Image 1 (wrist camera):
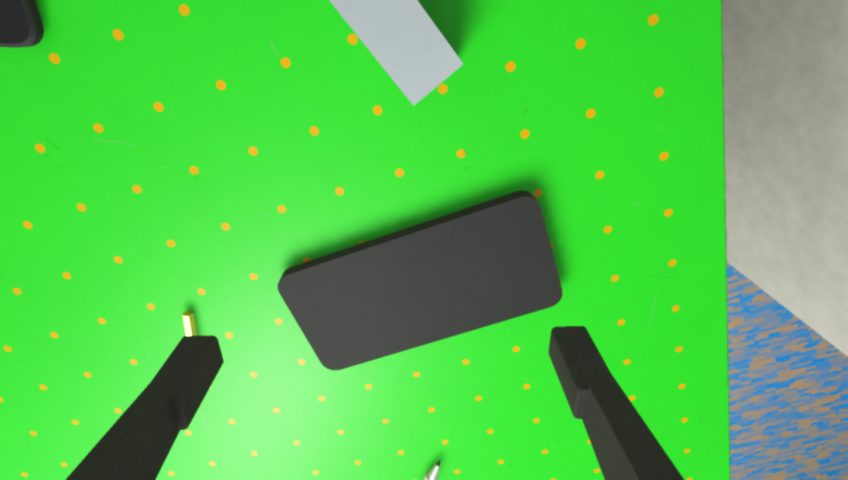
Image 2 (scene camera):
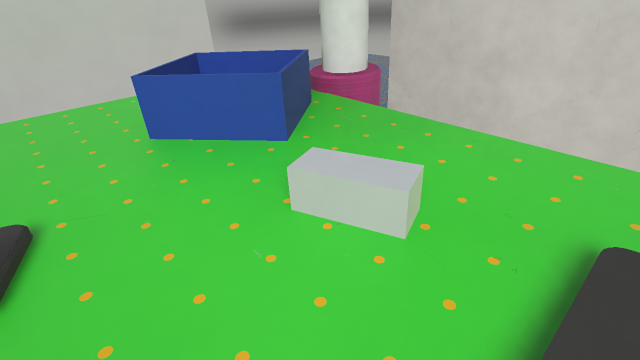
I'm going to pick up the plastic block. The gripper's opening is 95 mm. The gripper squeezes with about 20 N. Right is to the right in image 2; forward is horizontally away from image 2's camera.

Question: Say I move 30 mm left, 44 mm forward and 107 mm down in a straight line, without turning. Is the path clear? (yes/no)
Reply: yes
